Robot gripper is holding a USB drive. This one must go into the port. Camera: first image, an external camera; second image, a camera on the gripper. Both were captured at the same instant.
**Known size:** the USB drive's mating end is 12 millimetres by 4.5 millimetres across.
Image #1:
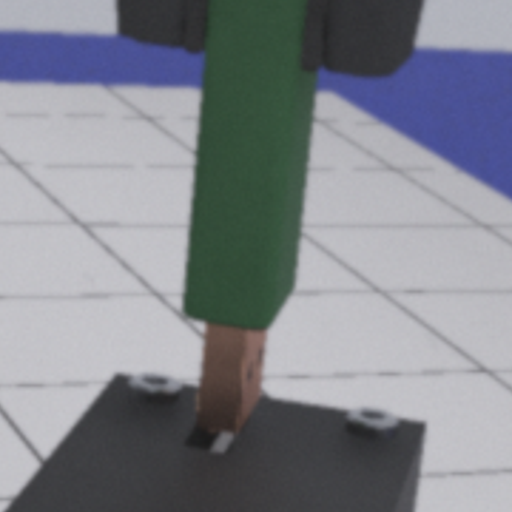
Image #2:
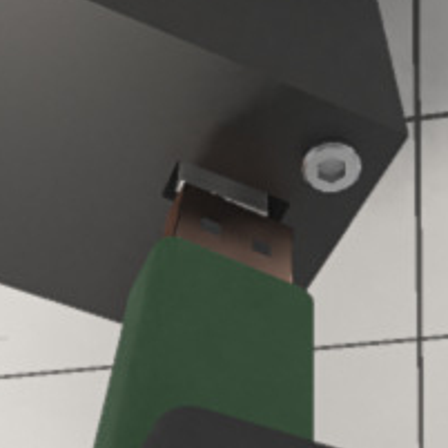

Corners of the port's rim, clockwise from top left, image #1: (206, 407), (251, 415), (228, 453), (181, 445)
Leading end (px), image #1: (228, 411)
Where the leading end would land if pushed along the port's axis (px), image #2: (231, 209)
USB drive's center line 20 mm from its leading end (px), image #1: (246, 229)

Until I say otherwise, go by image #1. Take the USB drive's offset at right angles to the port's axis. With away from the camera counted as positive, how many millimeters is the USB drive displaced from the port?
0.8 mm

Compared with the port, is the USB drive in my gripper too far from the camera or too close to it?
It's too far from the camera.

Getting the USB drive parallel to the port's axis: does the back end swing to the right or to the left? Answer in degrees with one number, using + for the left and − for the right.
0
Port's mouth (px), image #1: (217, 430)
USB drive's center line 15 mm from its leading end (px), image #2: (218, 318)
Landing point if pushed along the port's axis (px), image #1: (226, 428)
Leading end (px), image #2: (230, 220)
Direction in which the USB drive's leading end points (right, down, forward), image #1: [-0.13, 0.92, 0.37]
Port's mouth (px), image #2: (225, 199)
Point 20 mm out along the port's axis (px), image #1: (236, 245)
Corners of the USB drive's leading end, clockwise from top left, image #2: (184, 179), (294, 226), (274, 258), (167, 213)

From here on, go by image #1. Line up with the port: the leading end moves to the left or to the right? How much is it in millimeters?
1.0 mm left

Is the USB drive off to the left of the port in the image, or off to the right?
It's off to the right.
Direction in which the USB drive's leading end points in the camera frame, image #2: [0.08, -0.67, 0.74]

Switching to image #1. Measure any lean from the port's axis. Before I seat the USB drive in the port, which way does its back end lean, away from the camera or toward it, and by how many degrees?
Toward the camera, by 3 degrees.
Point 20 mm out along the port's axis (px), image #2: (219, 335)

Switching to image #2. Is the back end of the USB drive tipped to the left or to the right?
left

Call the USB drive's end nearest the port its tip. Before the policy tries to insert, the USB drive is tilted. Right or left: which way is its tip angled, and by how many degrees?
Right, 3 degrees

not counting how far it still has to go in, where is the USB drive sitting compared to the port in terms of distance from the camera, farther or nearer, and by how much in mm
farther, 1.1 mm
